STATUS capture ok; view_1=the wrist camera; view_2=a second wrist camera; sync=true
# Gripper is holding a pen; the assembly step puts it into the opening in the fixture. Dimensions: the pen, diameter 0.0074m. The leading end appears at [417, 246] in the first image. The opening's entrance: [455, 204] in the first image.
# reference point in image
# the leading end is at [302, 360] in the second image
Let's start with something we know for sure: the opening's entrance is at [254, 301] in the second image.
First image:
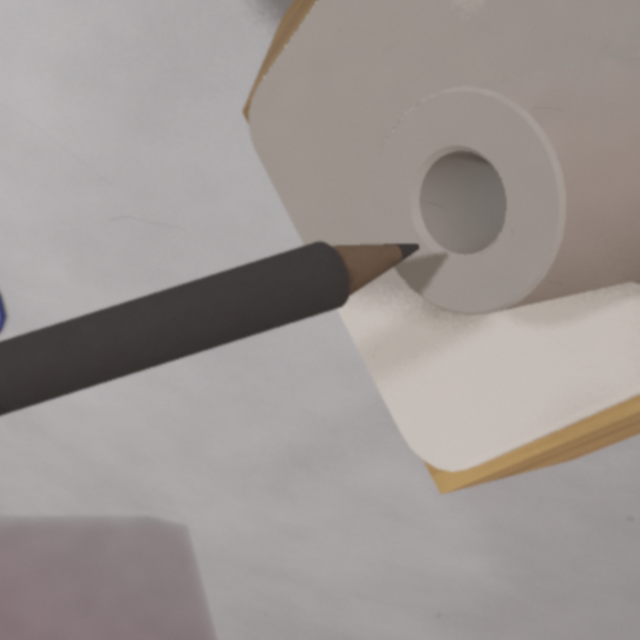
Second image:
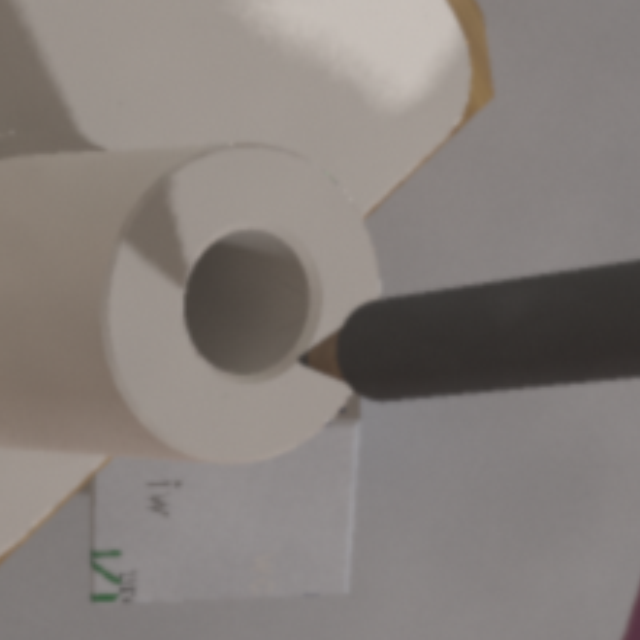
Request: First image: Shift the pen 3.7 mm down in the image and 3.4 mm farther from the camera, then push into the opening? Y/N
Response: No. That move goes the wrong way. Swing the pen's rear end 6° up in the image and 7° closer to the camera, pivoting on its leading end. Shift the pen 3.7 mm up in the image and 3.4 mm farther from the camera. Then push it straight in.
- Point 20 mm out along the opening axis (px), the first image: [296, 236]
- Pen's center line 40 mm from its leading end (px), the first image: [60, 359]
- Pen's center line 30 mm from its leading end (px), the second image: [562, 328]
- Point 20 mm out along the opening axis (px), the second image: [437, 302]
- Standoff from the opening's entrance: 8.8 mm
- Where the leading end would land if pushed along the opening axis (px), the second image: [223, 358]
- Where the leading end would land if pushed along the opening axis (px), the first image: [488, 231]
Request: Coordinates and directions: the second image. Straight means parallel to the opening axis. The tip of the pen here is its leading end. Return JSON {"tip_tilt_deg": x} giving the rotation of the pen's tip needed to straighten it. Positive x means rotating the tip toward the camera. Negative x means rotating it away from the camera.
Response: {"tip_tilt_deg": 8}
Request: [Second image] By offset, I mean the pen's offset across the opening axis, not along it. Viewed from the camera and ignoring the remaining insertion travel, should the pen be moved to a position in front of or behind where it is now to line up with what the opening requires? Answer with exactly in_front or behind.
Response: behind
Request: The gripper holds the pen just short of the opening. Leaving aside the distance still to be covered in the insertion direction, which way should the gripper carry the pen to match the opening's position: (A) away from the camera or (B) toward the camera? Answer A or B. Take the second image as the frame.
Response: A
